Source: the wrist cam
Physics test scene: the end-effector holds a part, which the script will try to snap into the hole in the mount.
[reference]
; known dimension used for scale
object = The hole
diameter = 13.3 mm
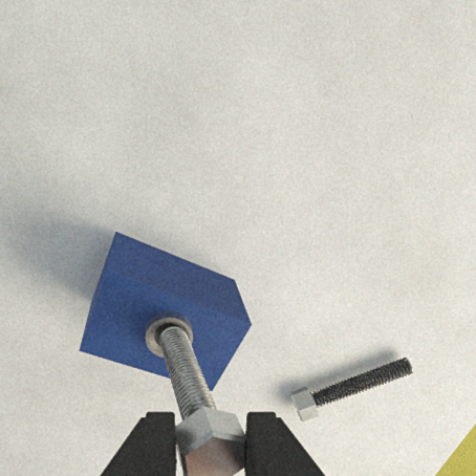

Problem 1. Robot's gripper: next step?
Tilt the part's tail end 7.1° to the left and 4.4° further from the camera, pivoting on its tip. Shift the part 1.6 mm to the left and 1.7 mm further from the camera. Then guide it straight in.

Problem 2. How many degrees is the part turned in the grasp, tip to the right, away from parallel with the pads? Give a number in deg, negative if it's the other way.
-12.6
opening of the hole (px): (169, 338)
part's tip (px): (173, 338)
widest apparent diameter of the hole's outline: 31 px
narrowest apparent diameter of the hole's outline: 26 px
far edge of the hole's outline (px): (170, 351)
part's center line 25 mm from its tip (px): (183, 368)
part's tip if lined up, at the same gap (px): (169, 341)
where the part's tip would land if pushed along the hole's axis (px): (172, 335)
